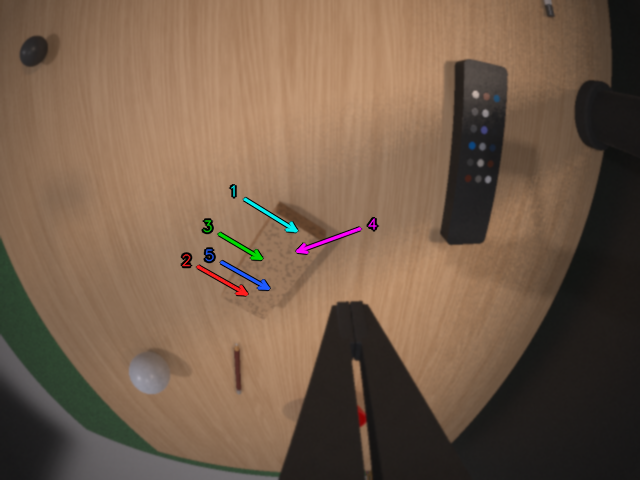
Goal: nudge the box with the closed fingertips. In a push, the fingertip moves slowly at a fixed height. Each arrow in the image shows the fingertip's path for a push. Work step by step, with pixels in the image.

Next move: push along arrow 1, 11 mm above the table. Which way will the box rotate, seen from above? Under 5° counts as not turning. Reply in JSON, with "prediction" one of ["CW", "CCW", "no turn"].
Center of mass: [270, 265]
Path: [245, 199] to [295, 230]
Looking along the push, its line passes 48 mm left of the center of mass.
Pushing on the left turns it clockwise.
Answer: {"prediction": "CW"}
